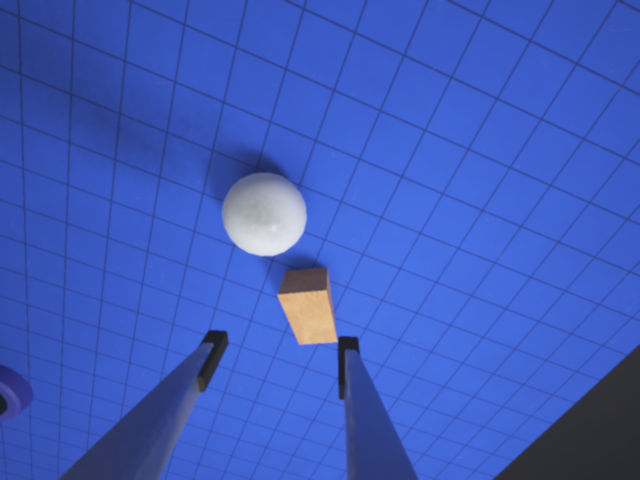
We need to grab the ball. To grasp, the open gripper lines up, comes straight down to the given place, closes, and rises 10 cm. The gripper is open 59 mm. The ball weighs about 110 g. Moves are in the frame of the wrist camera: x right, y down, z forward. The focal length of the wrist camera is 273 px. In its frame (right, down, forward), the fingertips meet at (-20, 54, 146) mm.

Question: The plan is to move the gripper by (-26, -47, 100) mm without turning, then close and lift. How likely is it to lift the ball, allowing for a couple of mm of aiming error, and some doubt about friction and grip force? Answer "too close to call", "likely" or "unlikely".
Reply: unlikely

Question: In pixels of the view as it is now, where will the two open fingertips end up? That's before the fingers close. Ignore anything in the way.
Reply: (237, 246) and (302, 248)
